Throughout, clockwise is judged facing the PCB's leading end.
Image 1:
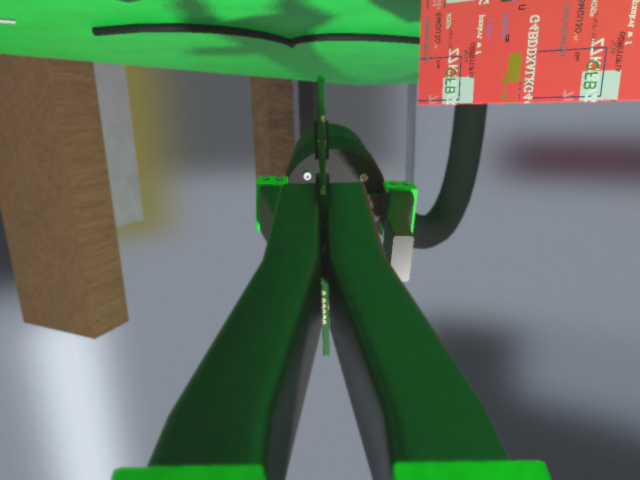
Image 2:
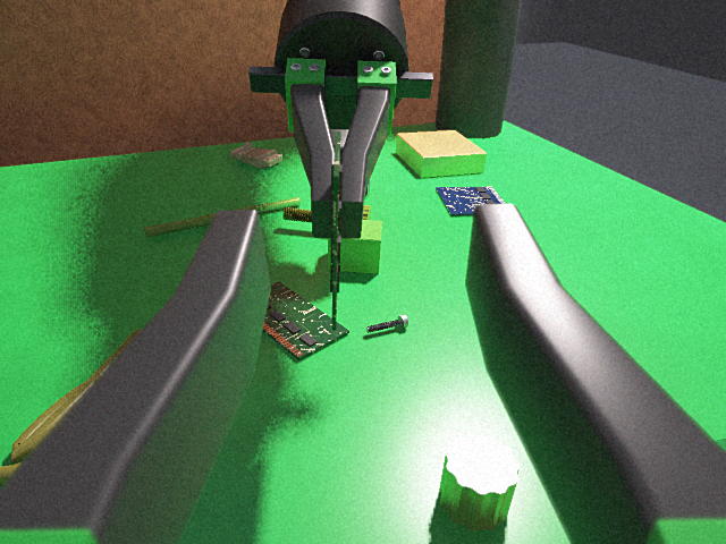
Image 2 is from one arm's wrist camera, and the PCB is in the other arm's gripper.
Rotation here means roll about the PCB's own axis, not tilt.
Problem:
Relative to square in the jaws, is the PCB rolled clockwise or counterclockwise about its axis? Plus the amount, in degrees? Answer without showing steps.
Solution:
0°
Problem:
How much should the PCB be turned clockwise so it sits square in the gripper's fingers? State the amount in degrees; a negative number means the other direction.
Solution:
0
